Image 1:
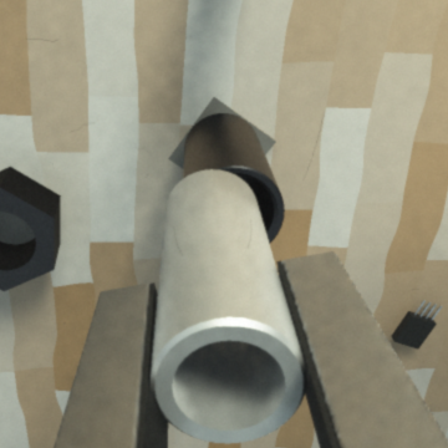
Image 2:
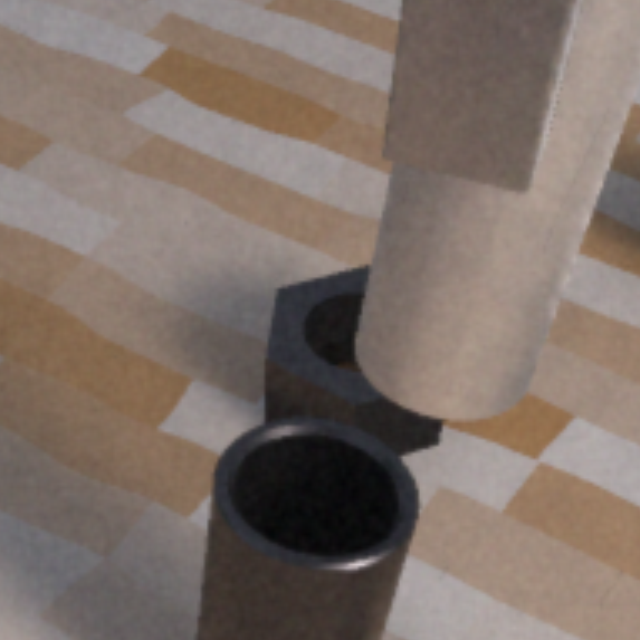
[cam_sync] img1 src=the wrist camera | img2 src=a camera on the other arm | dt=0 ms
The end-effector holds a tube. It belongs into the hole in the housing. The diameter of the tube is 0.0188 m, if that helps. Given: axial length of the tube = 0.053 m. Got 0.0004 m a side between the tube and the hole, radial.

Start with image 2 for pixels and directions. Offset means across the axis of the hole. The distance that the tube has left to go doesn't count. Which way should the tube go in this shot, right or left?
It should go left.
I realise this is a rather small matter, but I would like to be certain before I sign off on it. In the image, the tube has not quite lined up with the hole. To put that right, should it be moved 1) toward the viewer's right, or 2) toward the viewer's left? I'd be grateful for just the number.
2
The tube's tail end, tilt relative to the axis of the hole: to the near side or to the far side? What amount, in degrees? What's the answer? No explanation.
0 degrees
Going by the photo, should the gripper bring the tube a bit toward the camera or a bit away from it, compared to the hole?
A bit toward the camera, 3.3 mm.
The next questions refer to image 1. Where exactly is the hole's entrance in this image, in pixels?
(233, 214)
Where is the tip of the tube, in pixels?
(211, 213)
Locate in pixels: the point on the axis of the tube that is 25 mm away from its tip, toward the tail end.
(217, 273)
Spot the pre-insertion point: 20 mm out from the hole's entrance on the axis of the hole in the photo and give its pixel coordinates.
(240, 252)
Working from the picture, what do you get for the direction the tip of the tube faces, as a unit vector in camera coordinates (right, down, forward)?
[0.02, -0.41, 0.91]
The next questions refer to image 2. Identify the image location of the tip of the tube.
(443, 358)
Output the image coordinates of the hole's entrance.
(317, 487)
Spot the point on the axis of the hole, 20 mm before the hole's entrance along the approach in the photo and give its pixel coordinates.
(344, 353)
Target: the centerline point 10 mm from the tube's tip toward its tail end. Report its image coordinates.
(465, 279)
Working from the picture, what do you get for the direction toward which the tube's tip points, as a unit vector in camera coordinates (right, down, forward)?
[-0.14, 0.62, 0.77]
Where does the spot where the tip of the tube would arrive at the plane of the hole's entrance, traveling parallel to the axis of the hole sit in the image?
(406, 488)
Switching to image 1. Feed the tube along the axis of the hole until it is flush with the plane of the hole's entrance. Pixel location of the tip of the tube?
(208, 180)
